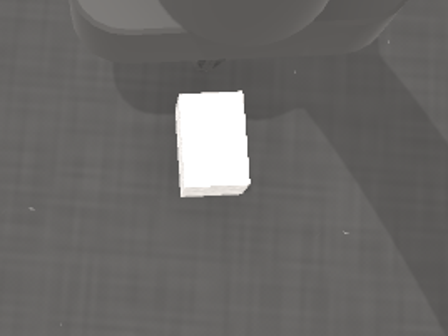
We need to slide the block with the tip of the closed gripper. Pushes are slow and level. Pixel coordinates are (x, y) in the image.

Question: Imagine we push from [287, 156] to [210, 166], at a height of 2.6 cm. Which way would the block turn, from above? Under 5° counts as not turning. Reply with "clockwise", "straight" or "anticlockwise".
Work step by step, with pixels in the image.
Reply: In the image, it goes mostly left.
The center of mass is at [211, 145]. Projected to the push's height, it's at [213, 140].
The push's line passes below the center of mass.
Pushing left, below the center of mass, turns it clockwise.
Answer: clockwise
